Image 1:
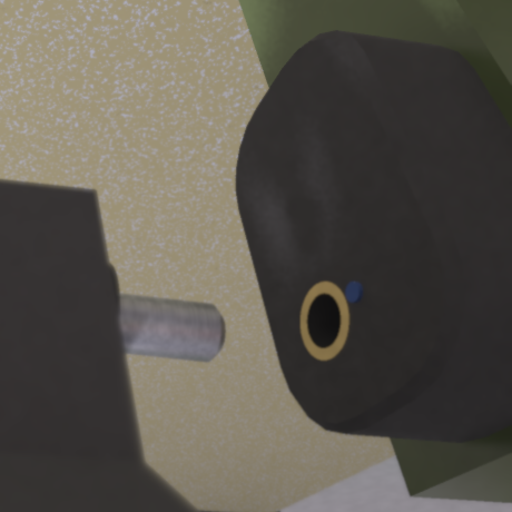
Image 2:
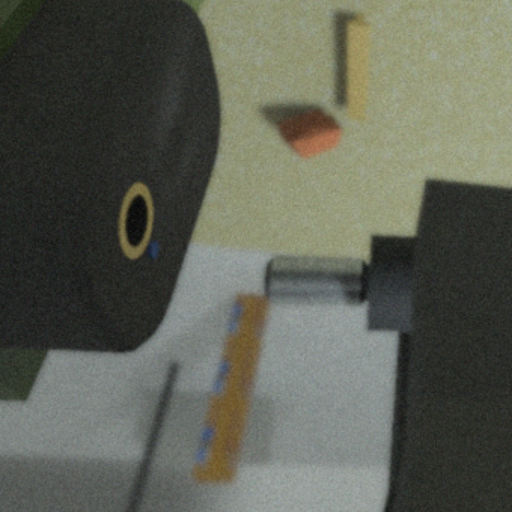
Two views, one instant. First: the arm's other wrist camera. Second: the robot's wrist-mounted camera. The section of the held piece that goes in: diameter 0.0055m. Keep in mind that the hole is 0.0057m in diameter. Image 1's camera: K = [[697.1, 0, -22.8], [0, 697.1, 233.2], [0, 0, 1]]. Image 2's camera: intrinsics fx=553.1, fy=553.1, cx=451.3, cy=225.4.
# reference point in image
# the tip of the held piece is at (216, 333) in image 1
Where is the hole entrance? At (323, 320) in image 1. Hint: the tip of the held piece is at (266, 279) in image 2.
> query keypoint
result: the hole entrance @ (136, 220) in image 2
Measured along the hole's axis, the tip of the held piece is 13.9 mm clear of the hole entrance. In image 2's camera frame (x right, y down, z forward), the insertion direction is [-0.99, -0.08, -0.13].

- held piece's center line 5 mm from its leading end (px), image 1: (164, 327)
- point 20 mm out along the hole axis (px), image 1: (137, 303)
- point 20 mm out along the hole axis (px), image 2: (327, 235)
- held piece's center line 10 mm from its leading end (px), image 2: (359, 282)
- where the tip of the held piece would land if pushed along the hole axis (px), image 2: (131, 270)
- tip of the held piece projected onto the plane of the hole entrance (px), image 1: (353, 345)

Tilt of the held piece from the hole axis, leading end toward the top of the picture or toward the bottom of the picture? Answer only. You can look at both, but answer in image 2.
down

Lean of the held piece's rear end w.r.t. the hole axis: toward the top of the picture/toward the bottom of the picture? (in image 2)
up

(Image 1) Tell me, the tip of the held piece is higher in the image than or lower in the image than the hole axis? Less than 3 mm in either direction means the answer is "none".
none

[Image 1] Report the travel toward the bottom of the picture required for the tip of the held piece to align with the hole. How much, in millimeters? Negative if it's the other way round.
-2
